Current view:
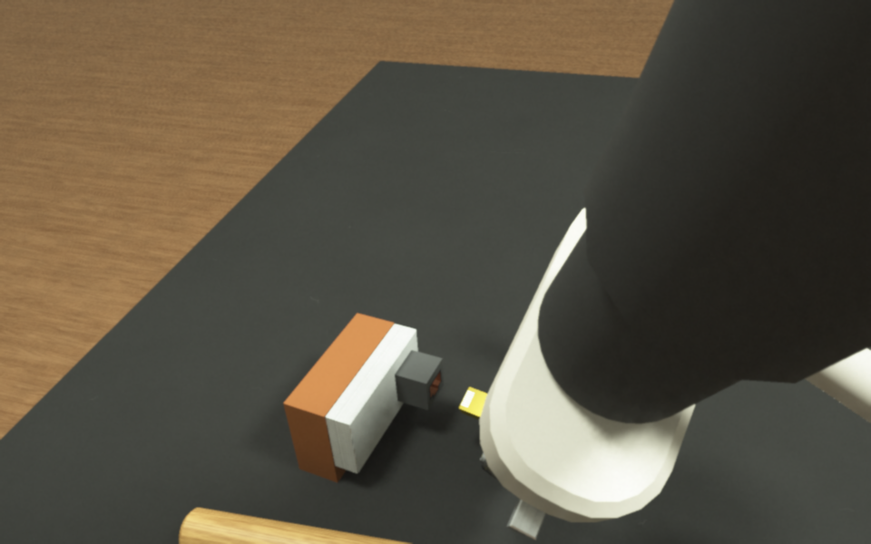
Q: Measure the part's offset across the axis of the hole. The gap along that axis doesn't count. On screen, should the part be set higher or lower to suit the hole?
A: higher
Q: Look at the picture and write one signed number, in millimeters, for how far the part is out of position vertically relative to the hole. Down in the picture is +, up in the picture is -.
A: +3.2 mm
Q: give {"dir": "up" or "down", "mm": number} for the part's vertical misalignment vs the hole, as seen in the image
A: {"dir": "down", "mm": 3.2}
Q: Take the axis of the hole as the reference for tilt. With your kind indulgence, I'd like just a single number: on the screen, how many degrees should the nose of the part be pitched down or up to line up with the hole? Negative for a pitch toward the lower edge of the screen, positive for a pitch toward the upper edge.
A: -4.8°
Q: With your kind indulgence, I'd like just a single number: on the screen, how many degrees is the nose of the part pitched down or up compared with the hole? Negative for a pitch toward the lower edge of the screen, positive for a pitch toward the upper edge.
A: +4.8°
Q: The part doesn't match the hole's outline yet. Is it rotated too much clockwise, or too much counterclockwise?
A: It's rotated too much counterclockwise.
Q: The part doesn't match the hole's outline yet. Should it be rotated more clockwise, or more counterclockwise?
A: It should be rotated more clockwise.
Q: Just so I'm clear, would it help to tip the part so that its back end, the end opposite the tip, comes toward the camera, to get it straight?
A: No
